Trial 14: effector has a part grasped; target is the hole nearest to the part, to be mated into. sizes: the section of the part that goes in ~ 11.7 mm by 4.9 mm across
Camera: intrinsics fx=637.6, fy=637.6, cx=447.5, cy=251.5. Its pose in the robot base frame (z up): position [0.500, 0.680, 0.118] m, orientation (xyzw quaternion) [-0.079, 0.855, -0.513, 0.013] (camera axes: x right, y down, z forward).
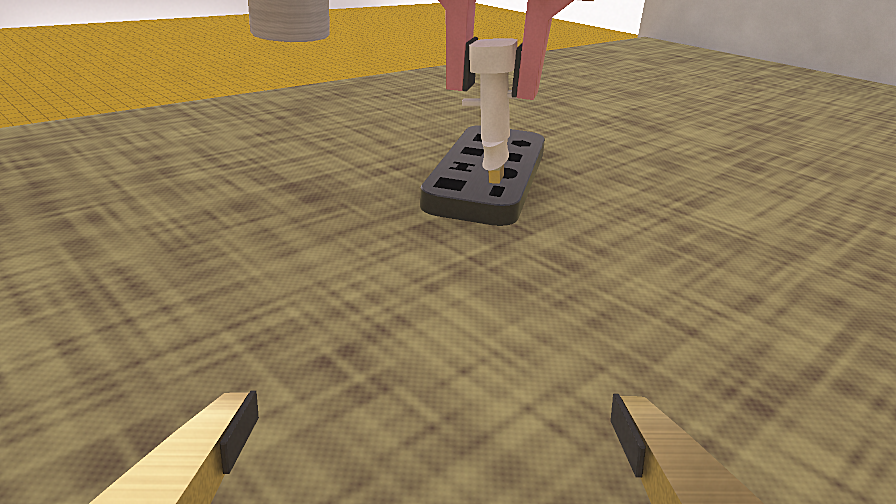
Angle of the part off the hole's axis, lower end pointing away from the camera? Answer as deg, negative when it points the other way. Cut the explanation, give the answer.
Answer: -1.8

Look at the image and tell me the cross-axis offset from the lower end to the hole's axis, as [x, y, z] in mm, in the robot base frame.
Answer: [-0.5, -6.3, 0.0]

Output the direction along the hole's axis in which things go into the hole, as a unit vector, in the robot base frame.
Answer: [0.00, 0.00, -1.00]

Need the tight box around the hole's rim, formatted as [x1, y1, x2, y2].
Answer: [488, 185, 505, 197]

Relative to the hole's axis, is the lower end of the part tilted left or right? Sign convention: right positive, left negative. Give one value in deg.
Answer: 6.7

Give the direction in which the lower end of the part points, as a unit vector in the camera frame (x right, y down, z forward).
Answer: [0.05, 0.90, 0.44]

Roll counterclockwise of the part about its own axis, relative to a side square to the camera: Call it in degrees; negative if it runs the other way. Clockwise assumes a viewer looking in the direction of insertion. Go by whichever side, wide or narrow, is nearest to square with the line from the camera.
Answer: -11.0

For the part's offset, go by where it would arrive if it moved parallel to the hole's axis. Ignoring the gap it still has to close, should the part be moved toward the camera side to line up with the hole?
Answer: No

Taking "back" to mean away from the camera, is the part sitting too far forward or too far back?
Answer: too far forward

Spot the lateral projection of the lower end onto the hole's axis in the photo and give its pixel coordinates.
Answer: [498, 173]

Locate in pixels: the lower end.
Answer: [496, 178]

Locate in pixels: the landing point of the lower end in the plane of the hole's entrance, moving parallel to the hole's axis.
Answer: [494, 196]

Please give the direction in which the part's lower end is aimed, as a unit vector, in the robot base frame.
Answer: [-0.12, 0.03, -0.99]

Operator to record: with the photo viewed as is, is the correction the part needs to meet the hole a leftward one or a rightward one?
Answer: Rightward

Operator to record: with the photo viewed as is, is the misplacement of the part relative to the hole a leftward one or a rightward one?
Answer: Leftward

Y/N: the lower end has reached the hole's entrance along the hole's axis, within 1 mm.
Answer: no

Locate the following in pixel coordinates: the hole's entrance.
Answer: [497, 191]
